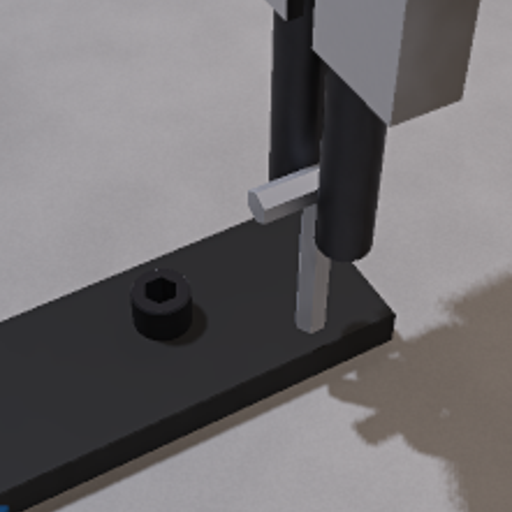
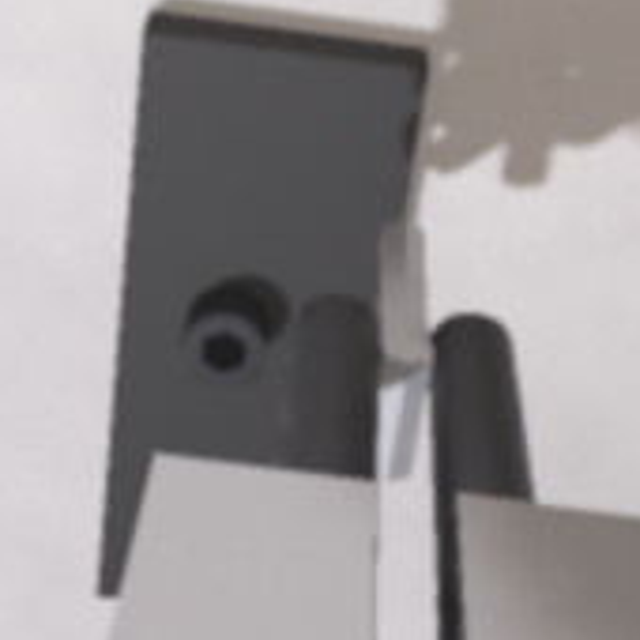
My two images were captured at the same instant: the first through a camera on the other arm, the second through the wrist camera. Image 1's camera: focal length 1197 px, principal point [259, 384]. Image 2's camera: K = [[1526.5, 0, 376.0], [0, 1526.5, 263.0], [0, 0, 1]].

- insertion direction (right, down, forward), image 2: [-0.01, -0.46, 0.89]

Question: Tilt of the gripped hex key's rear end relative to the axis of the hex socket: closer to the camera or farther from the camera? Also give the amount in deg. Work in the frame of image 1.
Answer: 2° farther
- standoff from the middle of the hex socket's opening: 0.2 mm

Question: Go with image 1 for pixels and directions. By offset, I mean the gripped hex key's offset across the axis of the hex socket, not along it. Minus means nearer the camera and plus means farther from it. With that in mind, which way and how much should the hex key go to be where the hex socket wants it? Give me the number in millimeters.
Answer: +8.6 mm

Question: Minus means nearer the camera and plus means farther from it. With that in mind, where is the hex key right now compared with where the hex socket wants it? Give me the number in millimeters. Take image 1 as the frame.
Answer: -8.6 mm

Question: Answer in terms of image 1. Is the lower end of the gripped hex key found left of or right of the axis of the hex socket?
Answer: right
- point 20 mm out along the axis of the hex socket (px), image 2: [212, 434]
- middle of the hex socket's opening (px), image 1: [160, 290]
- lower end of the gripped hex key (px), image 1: [309, 322]
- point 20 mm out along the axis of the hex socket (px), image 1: [154, 217]
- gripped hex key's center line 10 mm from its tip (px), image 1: [312, 286]
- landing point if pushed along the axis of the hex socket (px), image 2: [402, 236]
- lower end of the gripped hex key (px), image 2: [402, 237]
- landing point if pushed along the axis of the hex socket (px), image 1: [309, 323]
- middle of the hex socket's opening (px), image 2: [223, 352]
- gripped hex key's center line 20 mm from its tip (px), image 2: [403, 308]
